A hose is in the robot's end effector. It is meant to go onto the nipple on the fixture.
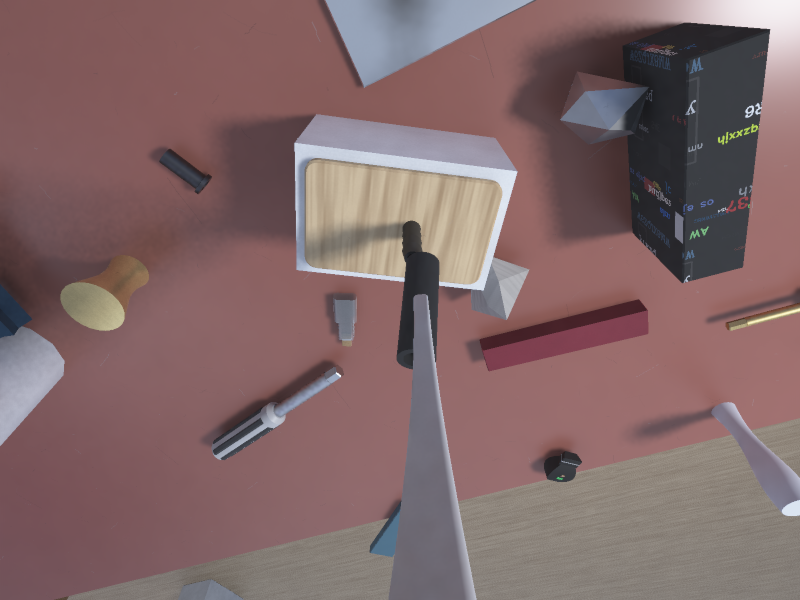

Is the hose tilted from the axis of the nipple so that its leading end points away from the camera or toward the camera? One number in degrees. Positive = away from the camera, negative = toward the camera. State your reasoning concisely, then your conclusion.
Leading end at (422, 263)
10 mm back along its center line: (421, 283)
If it were straight, that would be at (423, 277)
The difference has a component of 6.5 px away from the camera
At about 2.36 px/mm, that's 6.5 / 2.36 = 2.8 mm
Its rear end leans asin(2.8 / 10) = 16° that way, so its leading end points toward the camera
Final answer: -16
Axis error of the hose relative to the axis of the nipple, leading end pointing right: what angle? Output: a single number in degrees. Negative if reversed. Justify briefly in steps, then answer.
Leading end at (422, 263)
10 mm back along its center line: (421, 283)
If it were straight, that would be at (423, 277)
The difference has a component of 2.6 px left
At about 2.8 px/mm, that's 2.6 / 2.8 = 0.9 mm
Its rear end leans asin(0.9 / 10) = 5° that way, so its leading end points right
Final answer: +5
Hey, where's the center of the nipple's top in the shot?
(412, 258)
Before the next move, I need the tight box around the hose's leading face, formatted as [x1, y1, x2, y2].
[406, 251, 439, 274]
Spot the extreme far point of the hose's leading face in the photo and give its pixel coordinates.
(423, 274)
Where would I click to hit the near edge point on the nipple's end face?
(412, 251)
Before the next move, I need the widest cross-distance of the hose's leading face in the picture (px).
33 px
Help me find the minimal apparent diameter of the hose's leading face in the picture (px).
23 px
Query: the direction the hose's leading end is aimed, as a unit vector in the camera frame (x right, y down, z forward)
[0.08, -0.78, 0.62]
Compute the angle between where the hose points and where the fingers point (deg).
13°
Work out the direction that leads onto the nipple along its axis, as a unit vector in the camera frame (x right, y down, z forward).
[0.01, -0.57, 0.82]
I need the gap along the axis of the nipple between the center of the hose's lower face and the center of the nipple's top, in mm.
3.4 mm
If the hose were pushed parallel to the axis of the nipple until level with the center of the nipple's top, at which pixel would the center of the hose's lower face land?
(422, 258)
